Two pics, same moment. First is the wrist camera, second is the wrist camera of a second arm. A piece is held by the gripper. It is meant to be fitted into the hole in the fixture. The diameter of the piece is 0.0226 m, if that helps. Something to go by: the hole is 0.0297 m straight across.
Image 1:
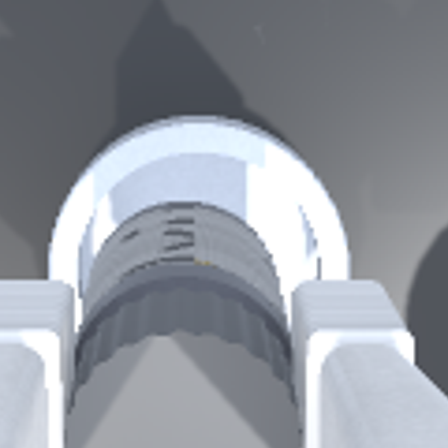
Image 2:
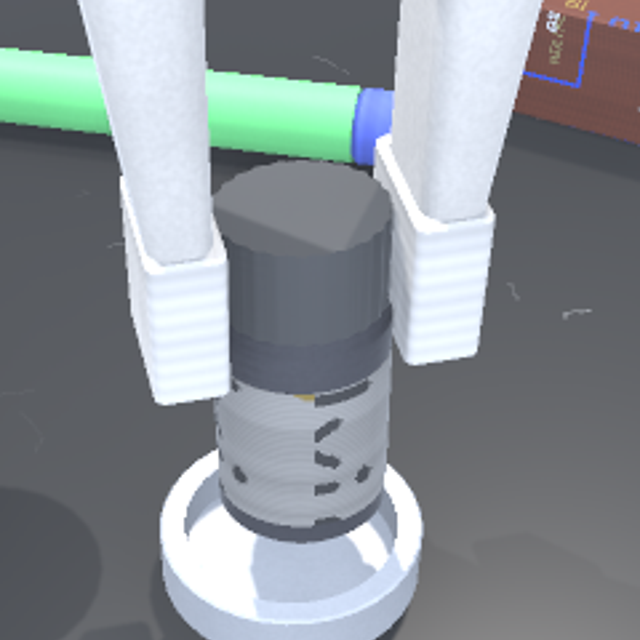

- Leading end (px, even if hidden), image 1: x=184, y=288
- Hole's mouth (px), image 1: x=198, y=273
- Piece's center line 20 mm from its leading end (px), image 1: x=183, y=347
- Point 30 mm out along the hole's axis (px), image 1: x=201, y=339
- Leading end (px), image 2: x=301, y=497
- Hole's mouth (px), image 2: x=290, y=521
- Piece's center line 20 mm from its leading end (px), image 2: x=301, y=378
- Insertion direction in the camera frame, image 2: [0.03, 0.62, 0.79]
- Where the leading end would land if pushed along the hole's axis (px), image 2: x=301, y=514
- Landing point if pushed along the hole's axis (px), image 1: x=184, y=282

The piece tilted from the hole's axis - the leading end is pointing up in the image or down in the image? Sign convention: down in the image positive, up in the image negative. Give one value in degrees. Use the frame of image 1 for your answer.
-5

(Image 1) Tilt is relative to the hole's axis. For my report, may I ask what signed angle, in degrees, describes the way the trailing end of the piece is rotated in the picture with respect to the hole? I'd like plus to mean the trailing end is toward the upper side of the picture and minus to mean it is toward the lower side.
-5°

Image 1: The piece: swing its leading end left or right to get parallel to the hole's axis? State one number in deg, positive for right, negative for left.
0
